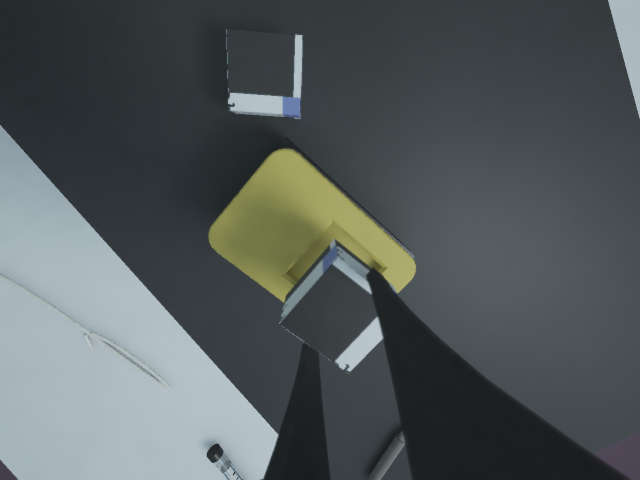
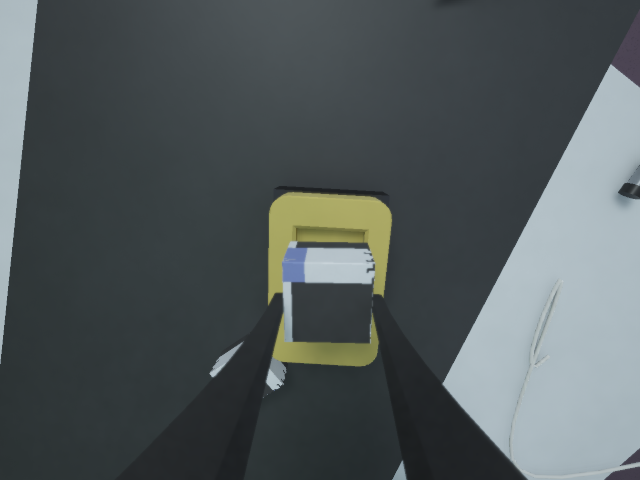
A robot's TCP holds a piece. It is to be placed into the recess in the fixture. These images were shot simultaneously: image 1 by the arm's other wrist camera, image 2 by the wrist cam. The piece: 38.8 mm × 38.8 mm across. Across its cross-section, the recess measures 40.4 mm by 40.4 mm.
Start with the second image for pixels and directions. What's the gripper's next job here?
Swing the piece's tail end 3.1° towards the camera, pivoting on its leading end. Twist it 2.5° clockwise, as seen from its tail end. Move the piece 0.6 mm away from the camera. Then slide it straight in.
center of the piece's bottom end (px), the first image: [339, 290]
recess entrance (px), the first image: [334, 271]
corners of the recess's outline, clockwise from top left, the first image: [332, 223], [383, 268], [336, 314], [285, 274]
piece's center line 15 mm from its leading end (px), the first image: [341, 303]
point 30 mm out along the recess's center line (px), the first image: [339, 294]
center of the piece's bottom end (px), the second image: [328, 277]
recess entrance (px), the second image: [328, 263]
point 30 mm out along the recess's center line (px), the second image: [328, 282]
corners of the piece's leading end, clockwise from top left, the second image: [290, 241], [367, 242], [363, 310], [292, 309]
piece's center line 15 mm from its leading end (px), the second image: [328, 289]
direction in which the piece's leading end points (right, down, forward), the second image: [0.02, -0.30, 0.95]
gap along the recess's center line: 23.8 mm
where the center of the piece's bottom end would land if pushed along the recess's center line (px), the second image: [328, 263]
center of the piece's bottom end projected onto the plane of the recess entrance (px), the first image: [335, 272]
